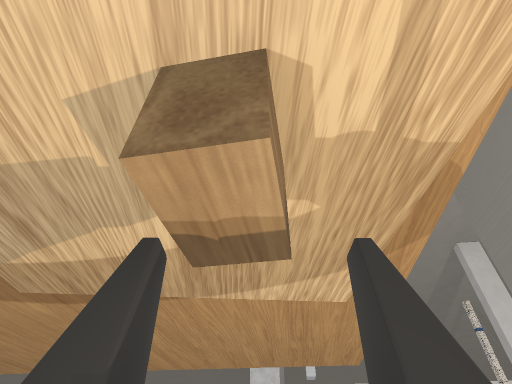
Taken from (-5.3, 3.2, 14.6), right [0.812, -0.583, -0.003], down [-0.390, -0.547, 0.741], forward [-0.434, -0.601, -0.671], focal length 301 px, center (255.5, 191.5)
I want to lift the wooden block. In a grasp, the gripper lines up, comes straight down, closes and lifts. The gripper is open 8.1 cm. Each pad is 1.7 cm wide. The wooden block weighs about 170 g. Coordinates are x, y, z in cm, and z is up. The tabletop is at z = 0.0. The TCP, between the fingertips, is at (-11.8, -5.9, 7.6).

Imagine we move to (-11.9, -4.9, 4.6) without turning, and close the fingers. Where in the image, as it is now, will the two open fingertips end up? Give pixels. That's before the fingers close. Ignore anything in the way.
(158, 183) and (328, 183)

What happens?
It's held firmly, and lifts cleanly.

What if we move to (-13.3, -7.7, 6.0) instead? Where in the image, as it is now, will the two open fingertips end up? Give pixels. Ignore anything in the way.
(176, 243) and (330, 243)

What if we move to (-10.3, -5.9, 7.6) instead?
(188, 235) and (386, 235)

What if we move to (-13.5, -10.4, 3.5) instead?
(213, 229) and (340, 229)

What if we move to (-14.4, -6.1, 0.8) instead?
(159, 166) and (289, 166)

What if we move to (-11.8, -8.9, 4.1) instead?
(216, 216) and (358, 216)

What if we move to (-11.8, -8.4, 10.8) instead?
(193, 339) and (390, 340)

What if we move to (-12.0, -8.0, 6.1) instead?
(197, 240) and (356, 240)
